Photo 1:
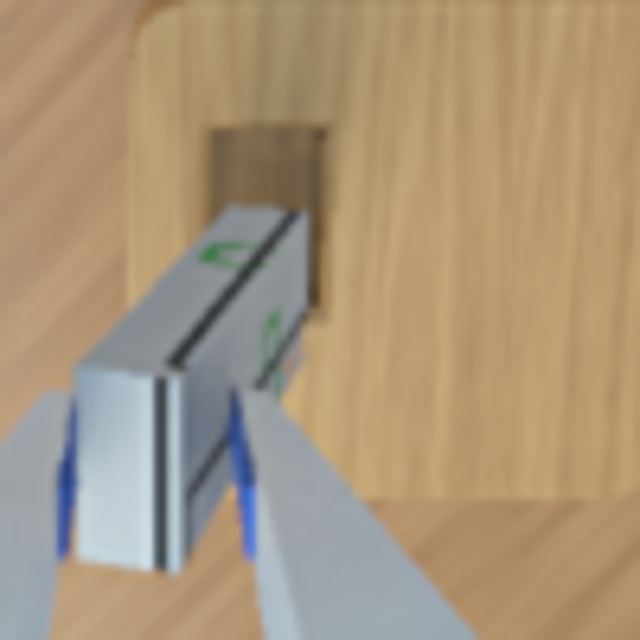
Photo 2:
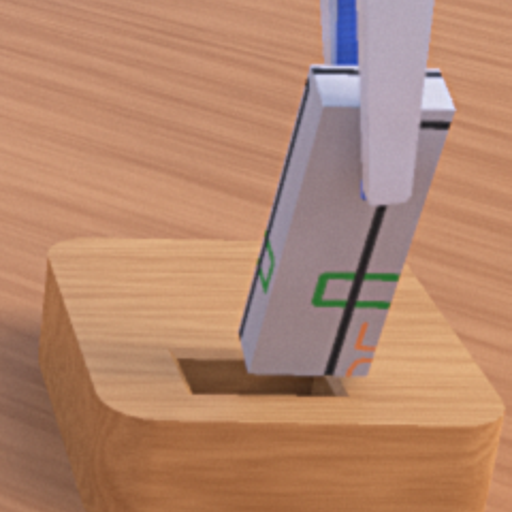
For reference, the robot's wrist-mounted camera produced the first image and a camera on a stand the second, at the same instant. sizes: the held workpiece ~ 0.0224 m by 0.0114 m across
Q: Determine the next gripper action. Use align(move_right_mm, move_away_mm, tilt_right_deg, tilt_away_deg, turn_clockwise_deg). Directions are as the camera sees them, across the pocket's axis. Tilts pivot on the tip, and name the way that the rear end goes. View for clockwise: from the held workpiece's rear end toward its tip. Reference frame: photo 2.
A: align(-7.6, -2.3, -6, 17, 0)
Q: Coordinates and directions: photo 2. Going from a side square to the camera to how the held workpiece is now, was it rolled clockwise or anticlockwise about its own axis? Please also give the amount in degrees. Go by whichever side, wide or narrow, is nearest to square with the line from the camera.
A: 22.0° anticlockwise
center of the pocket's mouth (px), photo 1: x=267, y=223
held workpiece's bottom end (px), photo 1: x=267, y=283
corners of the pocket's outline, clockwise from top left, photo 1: x=212, y=131, x=326, y=131, x=320, y=312, x=210, y=312
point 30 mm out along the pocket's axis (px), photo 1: x=283, y=289
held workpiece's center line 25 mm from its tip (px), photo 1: x=222, y=344
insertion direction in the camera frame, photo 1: [0.00, -0.28, 0.96]
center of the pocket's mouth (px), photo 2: x=257, y=372
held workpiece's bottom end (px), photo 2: x=301, y=354
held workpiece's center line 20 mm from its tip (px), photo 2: x=325, y=276
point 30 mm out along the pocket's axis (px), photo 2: x=278, y=226
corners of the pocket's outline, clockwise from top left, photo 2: x=177, y=351, x=317, y=354, x=339, y=393, x=194, y=390
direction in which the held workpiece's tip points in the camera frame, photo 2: [-0.05, 0.73, 0.68]
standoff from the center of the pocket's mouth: 4 mm
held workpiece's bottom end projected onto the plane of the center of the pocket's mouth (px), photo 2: x=298, y=372
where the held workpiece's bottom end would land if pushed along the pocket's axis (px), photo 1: x=265, y=275
